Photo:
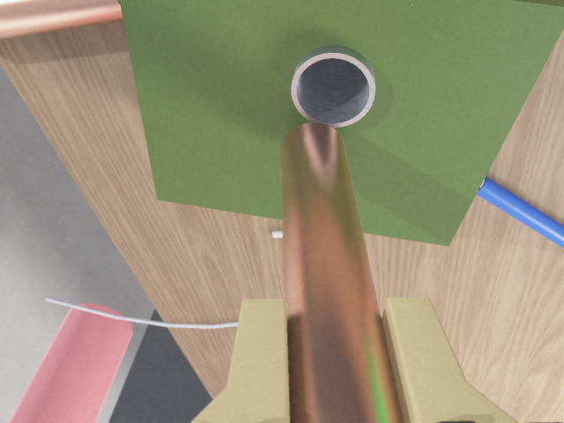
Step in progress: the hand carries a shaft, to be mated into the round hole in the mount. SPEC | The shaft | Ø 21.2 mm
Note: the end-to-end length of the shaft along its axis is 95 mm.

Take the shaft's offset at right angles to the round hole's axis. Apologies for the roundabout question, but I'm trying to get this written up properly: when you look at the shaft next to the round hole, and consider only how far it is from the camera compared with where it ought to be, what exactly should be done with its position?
Move it closer to the camera
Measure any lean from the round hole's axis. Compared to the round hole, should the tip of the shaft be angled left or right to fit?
Right.
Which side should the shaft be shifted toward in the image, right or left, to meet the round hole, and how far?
Right, 4 mm
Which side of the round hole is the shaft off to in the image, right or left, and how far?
Left, 4 mm
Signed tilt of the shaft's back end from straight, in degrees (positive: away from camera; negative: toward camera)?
-3°
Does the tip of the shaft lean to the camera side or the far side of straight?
It leans to the far side, by 3°.
